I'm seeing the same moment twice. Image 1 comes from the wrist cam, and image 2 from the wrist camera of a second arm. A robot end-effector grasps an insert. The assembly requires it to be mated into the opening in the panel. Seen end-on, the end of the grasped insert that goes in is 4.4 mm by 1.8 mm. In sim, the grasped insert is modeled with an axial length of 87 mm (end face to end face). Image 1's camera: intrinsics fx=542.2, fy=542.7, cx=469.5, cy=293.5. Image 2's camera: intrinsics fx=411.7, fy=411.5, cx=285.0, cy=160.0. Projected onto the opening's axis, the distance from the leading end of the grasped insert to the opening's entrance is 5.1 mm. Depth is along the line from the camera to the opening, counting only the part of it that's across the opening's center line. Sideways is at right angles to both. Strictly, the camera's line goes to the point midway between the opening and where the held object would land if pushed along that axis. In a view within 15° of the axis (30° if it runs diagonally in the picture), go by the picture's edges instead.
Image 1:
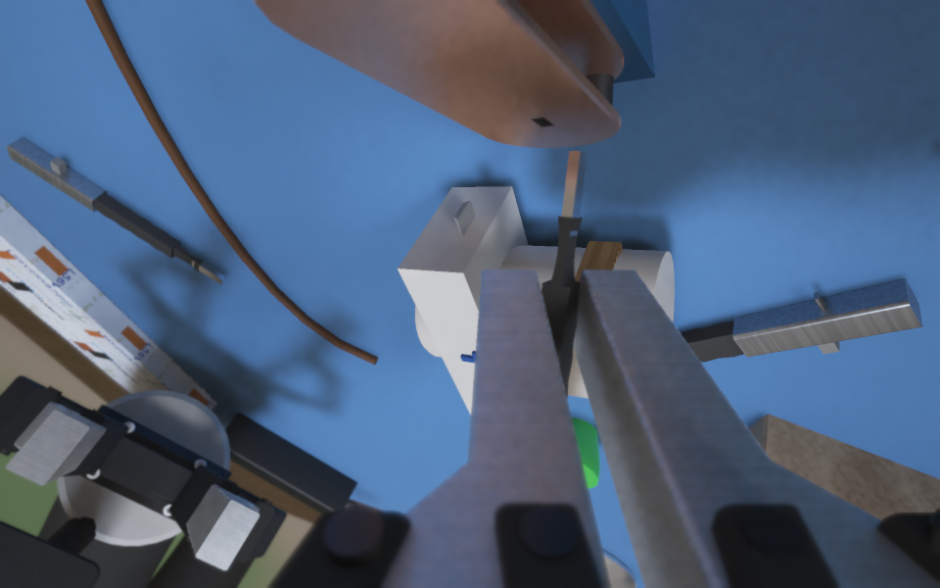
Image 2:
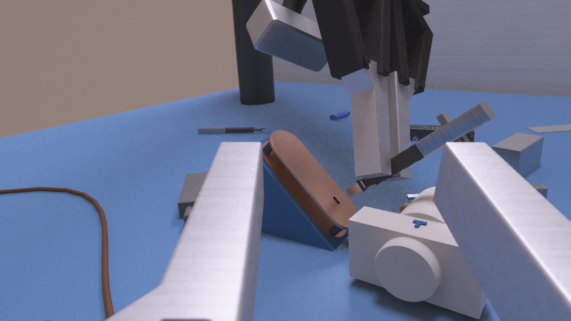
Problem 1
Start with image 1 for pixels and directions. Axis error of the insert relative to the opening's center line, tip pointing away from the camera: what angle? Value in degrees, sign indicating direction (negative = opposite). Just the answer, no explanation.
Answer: -9
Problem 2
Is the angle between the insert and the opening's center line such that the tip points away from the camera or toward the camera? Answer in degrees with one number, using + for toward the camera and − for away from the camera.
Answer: 9
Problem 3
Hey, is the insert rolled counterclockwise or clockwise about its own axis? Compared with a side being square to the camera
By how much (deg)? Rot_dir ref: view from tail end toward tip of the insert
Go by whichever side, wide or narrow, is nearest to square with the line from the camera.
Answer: Counterclockwise, 16°
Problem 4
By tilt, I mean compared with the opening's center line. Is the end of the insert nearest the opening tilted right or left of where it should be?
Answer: right
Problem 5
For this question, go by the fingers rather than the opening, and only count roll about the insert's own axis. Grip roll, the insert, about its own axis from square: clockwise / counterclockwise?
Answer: Counterclockwise
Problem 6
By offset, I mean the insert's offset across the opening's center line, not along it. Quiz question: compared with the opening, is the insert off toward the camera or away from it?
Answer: Toward it
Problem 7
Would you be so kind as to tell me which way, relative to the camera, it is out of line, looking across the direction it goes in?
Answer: Toward the camera
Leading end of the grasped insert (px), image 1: [578, 152]
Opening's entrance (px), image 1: [542, 122]
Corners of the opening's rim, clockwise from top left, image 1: [531, 119], [543, 117], [553, 125], [542, 126]
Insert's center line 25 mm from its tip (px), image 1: [560, 305]
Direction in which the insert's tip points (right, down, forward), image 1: [0.09, -0.98, -0.19]
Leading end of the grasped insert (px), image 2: [348, 193]
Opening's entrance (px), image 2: [336, 200]
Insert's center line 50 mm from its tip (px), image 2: [417, 151]
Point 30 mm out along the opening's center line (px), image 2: [373, 169]
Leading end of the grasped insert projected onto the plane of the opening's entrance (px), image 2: [342, 198]
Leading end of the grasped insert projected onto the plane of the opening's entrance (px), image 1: [579, 120]
